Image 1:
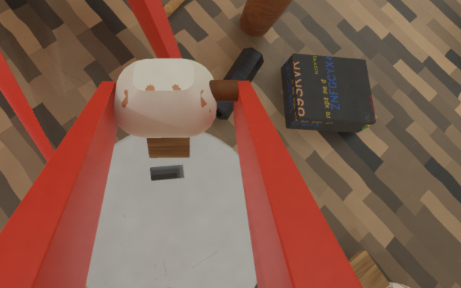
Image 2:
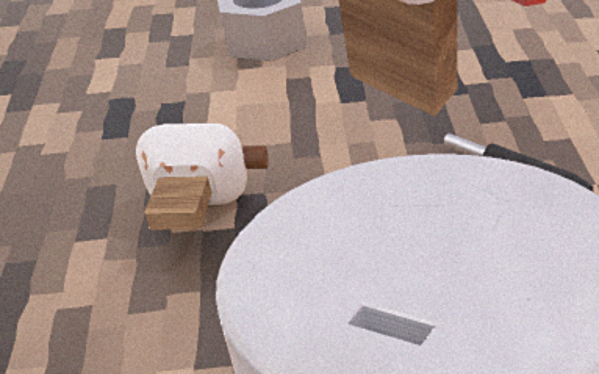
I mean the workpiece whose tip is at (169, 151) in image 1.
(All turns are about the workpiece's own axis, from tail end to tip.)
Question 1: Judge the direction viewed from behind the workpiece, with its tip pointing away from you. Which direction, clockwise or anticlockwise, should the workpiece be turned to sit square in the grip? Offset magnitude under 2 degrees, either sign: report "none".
none
